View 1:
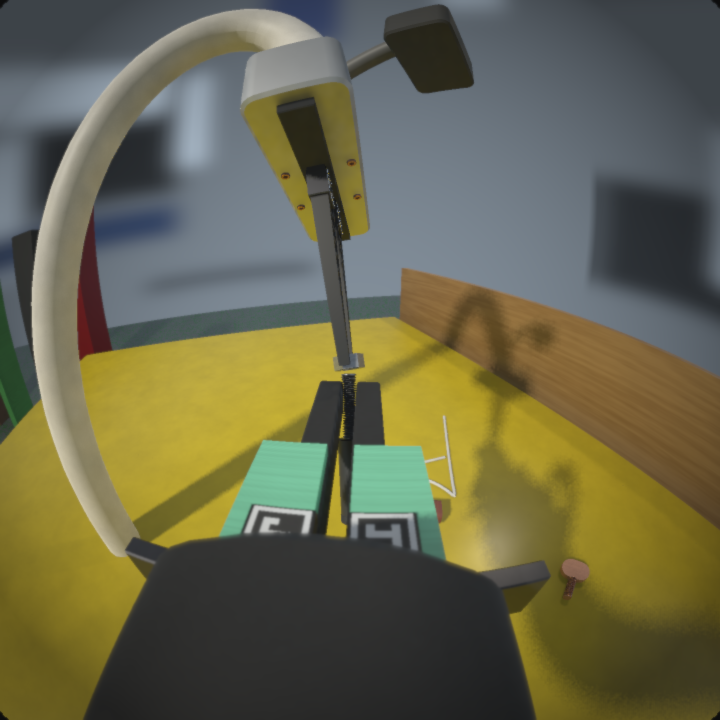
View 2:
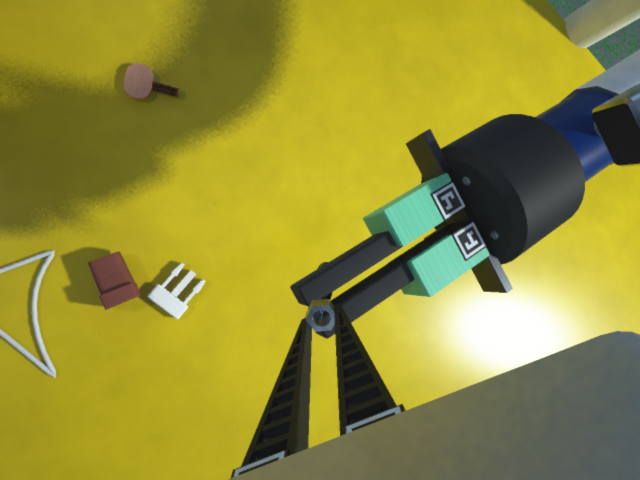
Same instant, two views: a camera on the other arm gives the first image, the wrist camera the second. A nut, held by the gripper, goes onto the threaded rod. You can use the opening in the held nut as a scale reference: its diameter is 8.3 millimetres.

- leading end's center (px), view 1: (349, 369)
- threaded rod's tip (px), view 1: (348, 374)
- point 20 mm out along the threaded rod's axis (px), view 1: (347, 334)
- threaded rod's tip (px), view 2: (313, 316)
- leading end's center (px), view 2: (321, 311)
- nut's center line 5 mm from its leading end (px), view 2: (321, 316)
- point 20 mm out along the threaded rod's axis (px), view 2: (308, 335)
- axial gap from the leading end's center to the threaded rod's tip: 1.7 mm
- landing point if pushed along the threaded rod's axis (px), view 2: (322, 310)
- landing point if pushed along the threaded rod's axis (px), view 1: (350, 373)
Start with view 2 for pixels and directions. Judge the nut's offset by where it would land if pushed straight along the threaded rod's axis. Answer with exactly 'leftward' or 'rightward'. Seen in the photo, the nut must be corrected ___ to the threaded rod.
leftward
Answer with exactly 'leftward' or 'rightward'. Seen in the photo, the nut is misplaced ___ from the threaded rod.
rightward
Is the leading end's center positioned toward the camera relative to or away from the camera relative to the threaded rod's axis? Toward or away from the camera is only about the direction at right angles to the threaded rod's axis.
toward
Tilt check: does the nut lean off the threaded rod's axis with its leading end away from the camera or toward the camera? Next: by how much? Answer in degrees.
2 degrees toward
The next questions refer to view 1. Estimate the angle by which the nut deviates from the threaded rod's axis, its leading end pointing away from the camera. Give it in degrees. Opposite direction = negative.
3
